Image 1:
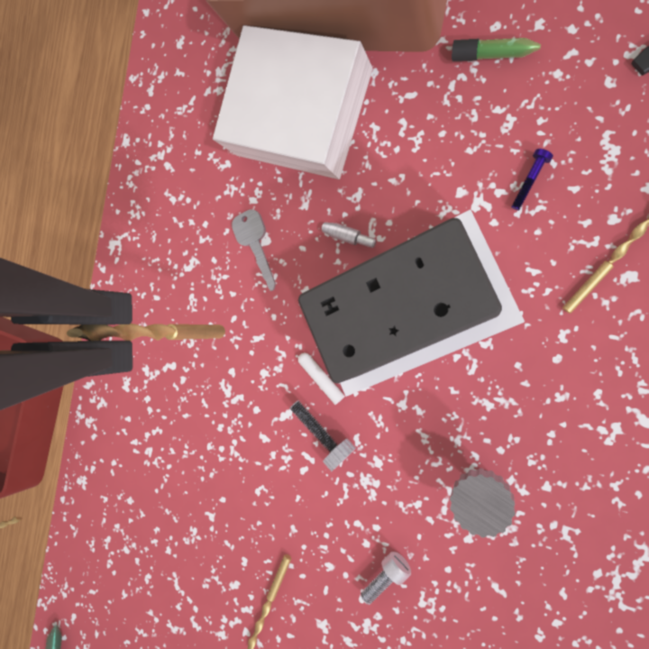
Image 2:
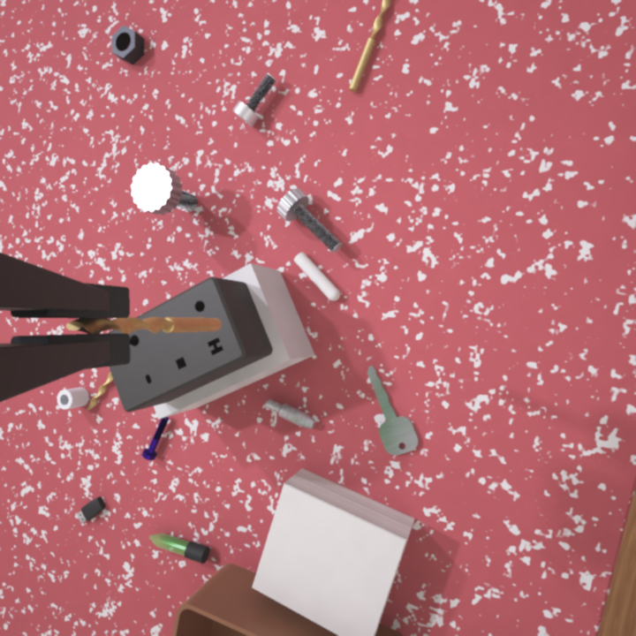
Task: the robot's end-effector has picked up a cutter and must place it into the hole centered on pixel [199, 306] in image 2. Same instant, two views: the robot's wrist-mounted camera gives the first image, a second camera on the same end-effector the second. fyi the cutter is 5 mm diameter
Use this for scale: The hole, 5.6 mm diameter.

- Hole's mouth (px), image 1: (348, 351)

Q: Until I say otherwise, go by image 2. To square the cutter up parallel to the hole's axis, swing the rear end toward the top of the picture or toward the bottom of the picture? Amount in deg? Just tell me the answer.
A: 0°

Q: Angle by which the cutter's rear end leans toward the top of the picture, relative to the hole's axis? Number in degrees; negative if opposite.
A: 0
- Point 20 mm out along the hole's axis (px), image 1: (335, 353)
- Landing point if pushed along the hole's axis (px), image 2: (267, 324)
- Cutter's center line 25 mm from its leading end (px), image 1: (179, 331)
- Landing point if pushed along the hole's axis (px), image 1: (272, 330)
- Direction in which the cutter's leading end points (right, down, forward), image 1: [0.33, 0.00, 0.95]
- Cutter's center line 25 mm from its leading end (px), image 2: (176, 325)

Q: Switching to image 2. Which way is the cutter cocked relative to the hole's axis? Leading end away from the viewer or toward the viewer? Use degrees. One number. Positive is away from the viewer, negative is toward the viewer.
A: 0
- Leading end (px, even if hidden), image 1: (219, 331)
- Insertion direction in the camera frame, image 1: [0.33, 0.00, 0.95]
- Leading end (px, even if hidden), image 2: (216, 324)

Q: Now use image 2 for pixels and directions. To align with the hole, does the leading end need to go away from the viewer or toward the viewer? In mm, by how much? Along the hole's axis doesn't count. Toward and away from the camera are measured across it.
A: 36.4 mm away

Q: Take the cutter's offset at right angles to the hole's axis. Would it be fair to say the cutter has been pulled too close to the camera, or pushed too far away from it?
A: pulled
